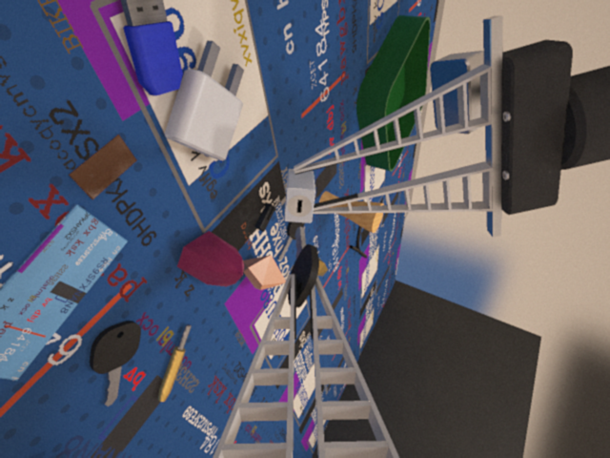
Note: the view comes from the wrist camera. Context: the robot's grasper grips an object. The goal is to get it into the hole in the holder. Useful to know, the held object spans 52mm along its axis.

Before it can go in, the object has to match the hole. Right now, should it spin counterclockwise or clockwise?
counterclockwise
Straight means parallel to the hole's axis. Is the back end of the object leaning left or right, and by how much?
Right, 2°
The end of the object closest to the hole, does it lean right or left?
It leans left.
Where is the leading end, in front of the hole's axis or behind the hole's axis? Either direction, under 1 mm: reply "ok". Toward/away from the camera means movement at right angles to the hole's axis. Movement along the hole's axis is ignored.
behind
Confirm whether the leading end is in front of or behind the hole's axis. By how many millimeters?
9.6 mm behind
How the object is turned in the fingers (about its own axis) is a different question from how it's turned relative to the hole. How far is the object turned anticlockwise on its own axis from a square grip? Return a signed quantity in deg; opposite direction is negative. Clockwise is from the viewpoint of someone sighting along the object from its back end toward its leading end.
-25
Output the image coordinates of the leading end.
[298, 230]
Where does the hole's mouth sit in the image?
[299, 206]
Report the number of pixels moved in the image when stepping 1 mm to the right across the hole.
1.7
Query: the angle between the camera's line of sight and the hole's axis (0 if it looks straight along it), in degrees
28
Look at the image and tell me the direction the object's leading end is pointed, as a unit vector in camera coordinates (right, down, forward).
[-0.06, -0.55, 0.83]
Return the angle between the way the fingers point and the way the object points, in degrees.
3
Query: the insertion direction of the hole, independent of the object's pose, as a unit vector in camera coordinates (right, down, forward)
[-0.02, -0.53, 0.85]
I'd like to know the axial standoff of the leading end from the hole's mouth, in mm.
10.5
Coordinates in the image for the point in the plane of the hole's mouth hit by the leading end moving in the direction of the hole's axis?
[298, 220]
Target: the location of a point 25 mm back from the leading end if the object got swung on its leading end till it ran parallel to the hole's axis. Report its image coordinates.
[299, 256]
